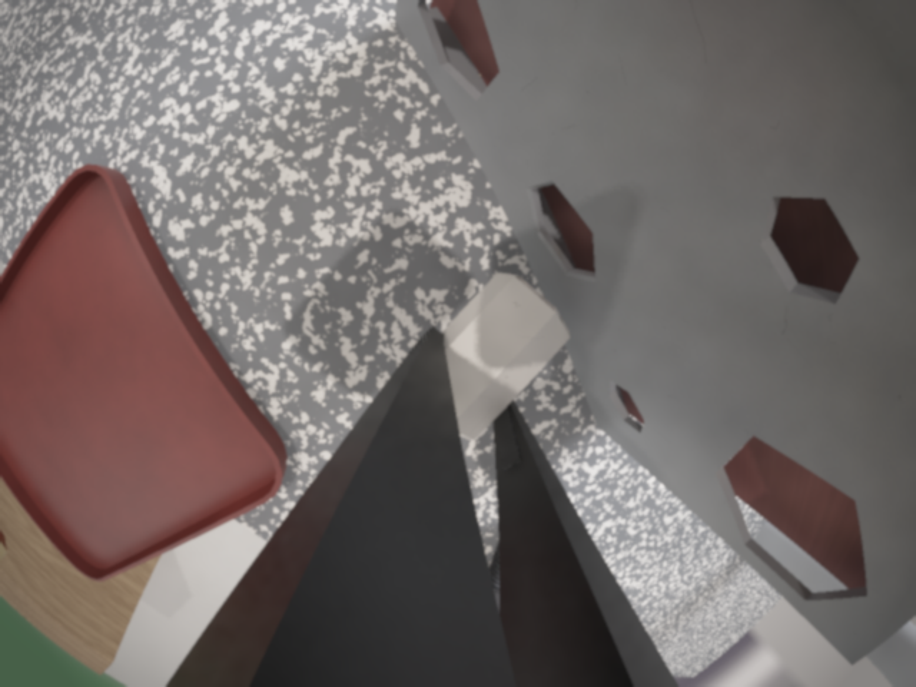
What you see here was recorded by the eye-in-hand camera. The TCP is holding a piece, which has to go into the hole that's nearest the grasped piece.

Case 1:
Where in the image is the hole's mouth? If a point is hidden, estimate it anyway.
(560, 232)

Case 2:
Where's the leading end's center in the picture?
(536, 301)

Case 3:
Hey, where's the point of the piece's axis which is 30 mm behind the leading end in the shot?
(470, 372)

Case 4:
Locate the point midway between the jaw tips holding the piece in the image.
(468, 367)

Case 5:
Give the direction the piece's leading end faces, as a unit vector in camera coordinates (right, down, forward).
[0.68, -0.73, -0.03]

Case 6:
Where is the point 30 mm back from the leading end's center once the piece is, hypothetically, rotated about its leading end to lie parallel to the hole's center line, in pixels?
(452, 350)

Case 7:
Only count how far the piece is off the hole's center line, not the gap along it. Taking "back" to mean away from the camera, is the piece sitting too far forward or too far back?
too far back

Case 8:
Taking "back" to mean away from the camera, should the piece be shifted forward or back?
forward

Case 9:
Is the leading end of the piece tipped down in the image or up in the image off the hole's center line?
up

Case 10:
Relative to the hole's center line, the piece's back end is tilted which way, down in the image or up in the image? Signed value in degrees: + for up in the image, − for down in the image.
-17

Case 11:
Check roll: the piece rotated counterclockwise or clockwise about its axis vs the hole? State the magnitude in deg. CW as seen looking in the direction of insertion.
counterclockwise, 1 degree

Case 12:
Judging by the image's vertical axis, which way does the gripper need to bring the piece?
Up

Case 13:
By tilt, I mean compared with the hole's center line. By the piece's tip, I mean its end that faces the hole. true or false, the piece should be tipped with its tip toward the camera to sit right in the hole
false

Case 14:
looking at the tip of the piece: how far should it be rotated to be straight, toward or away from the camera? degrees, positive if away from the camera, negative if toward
+3°
